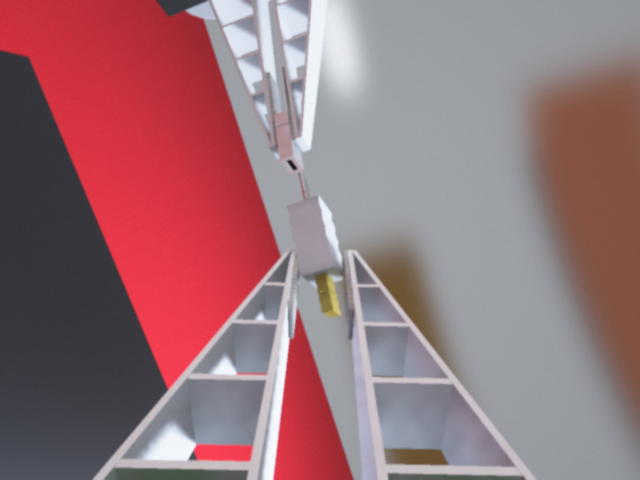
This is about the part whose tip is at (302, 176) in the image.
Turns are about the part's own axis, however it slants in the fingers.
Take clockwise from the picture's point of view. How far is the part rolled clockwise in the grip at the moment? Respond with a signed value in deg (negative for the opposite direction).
-18

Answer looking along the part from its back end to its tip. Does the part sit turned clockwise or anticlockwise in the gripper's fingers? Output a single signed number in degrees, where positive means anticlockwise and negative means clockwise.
18

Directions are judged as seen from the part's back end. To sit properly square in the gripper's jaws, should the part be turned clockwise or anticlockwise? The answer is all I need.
Clockwise

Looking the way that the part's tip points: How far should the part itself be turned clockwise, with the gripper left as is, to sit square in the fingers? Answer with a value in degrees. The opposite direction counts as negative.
18
